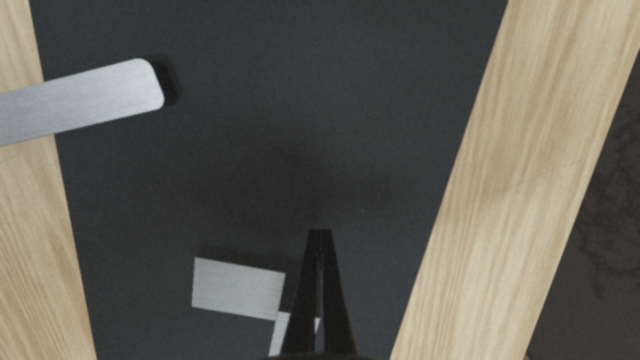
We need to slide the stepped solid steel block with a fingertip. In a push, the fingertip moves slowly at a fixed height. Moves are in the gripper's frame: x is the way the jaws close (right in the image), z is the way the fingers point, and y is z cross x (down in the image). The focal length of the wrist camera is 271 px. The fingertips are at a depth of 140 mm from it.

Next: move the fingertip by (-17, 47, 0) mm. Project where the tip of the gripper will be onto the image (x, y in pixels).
(290, 307)

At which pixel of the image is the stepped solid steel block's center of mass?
(270, 298)

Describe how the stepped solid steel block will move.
It slides, and turns clockwise by about 20° (seen from above).

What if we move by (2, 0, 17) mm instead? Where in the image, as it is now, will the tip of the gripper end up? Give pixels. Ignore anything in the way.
(324, 220)

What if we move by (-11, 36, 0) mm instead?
(299, 292)
